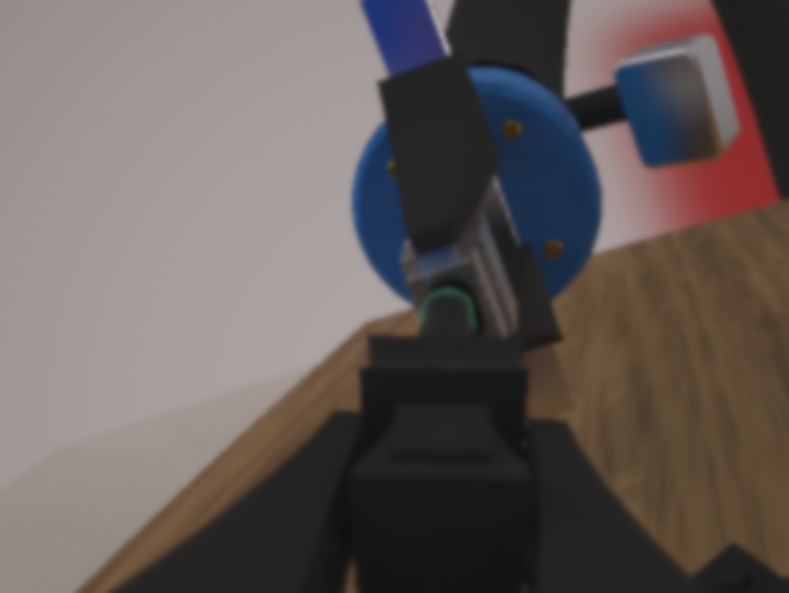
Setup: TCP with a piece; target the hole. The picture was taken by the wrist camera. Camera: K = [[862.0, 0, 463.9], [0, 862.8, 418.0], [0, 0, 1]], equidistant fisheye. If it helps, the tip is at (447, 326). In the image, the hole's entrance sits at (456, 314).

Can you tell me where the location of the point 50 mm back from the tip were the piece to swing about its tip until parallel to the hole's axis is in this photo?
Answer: (418, 496)
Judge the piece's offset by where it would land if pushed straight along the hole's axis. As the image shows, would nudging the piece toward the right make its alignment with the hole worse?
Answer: No
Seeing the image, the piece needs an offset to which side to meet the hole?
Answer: The right
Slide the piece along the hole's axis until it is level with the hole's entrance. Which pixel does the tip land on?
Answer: (451, 300)
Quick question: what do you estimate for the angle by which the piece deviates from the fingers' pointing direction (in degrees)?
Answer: 3°
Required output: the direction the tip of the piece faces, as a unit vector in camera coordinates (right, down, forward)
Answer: [-0.01, -0.47, 0.88]
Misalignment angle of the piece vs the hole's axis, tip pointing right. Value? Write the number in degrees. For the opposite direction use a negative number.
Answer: -3
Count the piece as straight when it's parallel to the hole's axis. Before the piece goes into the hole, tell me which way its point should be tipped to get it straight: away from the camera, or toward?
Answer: Toward
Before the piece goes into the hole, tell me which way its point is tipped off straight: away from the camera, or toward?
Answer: Away
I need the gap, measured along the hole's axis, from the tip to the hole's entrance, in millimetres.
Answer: 11.6 mm
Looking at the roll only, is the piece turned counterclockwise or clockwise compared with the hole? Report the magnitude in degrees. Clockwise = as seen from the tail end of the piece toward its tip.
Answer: clockwise, 21°
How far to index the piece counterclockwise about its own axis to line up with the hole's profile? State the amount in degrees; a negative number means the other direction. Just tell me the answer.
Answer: 21
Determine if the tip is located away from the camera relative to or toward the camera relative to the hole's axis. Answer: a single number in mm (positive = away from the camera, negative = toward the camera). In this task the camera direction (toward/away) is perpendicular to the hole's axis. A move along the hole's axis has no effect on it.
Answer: -2.4
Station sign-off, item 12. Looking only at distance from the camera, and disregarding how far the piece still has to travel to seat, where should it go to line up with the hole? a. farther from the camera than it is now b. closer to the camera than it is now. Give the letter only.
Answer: a
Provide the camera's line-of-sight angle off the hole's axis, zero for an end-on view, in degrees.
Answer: 23°
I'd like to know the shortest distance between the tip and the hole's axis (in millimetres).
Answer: 2.7 mm
